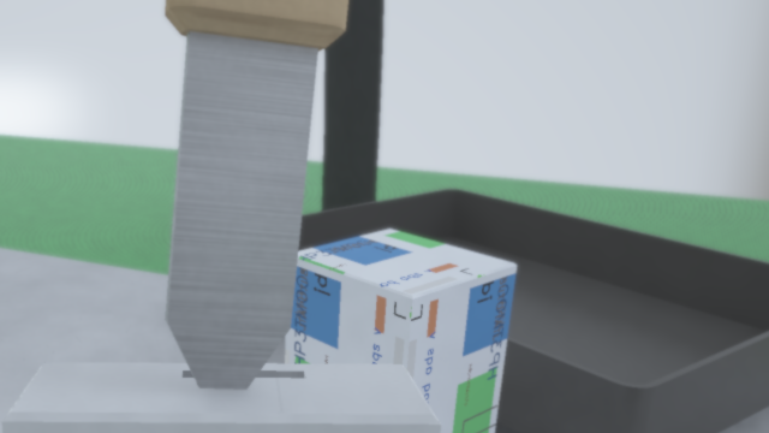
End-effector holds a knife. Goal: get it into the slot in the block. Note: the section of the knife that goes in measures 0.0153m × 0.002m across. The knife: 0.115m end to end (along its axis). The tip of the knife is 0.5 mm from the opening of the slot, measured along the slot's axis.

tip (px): [222, 388]
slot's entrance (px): [243, 374]
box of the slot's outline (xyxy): [181, 370, 305, 378]
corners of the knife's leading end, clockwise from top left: [198, 386], [244, 387], [246, 389], [199, 388]
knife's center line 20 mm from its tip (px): [237, 225]
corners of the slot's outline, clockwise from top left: [182, 370], [304, 370], [305, 378], [181, 377]
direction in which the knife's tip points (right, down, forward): [-0.09, 0.99, 0.15]
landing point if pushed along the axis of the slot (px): [222, 392]
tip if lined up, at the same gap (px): [243, 370]

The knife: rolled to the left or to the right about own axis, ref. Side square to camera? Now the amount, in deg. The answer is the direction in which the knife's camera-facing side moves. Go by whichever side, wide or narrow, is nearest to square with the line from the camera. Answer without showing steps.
right, 14°

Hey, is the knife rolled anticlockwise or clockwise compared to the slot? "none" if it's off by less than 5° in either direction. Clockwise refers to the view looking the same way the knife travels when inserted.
anticlockwise

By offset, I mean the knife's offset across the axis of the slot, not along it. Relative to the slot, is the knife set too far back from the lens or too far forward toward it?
Too far forward toward the lens, 6.7 mm.

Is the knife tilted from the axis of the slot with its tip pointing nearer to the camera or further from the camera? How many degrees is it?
nearer, 7°

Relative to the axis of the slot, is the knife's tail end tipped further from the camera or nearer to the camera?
further
